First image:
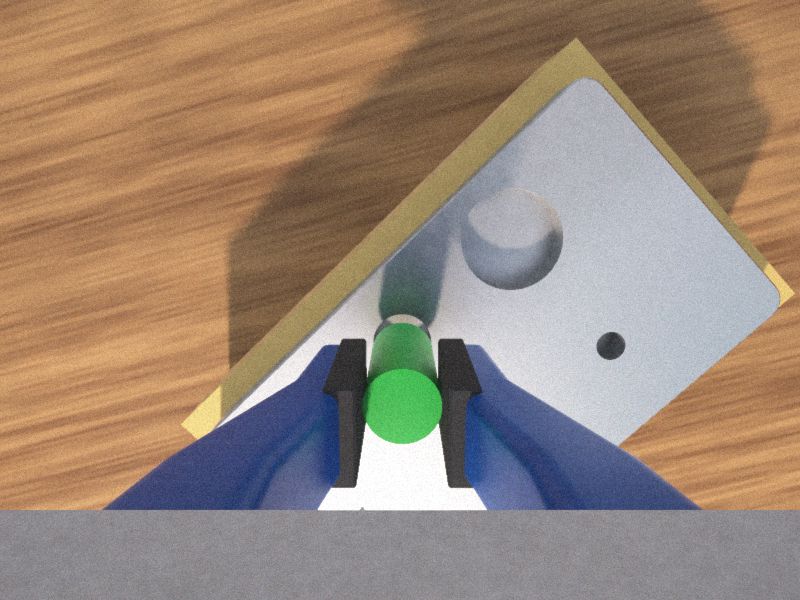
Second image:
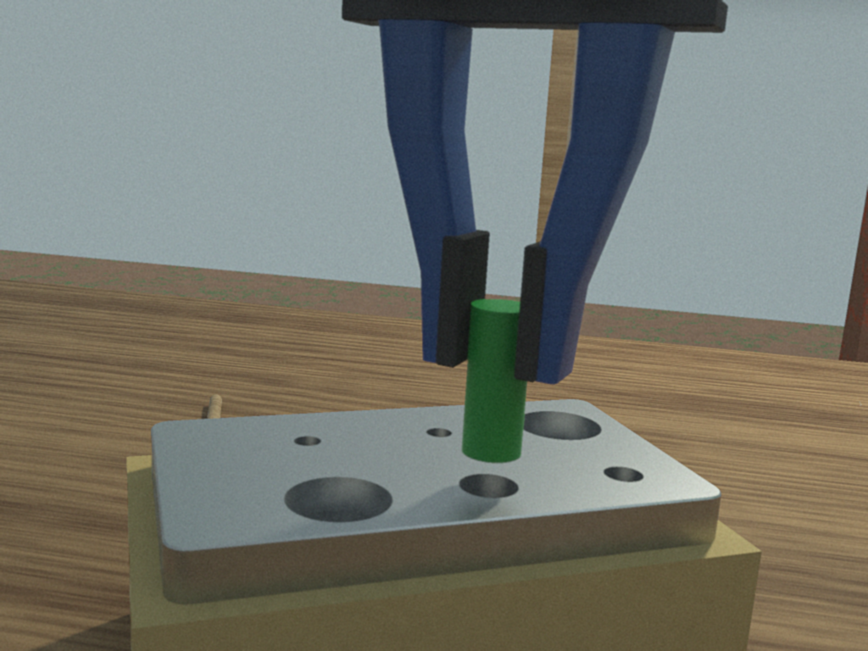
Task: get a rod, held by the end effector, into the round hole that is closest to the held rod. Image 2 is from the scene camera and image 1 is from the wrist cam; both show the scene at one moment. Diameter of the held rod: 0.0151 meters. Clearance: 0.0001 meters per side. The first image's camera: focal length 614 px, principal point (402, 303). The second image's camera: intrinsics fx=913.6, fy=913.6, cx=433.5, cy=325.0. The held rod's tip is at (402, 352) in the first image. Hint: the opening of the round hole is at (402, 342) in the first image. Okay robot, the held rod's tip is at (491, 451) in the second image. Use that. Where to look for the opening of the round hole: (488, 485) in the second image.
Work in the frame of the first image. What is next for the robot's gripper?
It's lined up and straight, so slide it straight in.
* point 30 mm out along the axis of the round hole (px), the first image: (402, 378)
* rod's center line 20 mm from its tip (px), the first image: (402, 377)
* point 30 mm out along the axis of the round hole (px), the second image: (497, 372)
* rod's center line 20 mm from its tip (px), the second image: (497, 375)
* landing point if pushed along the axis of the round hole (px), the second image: (488, 485)
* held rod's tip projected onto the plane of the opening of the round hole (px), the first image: (402, 342)
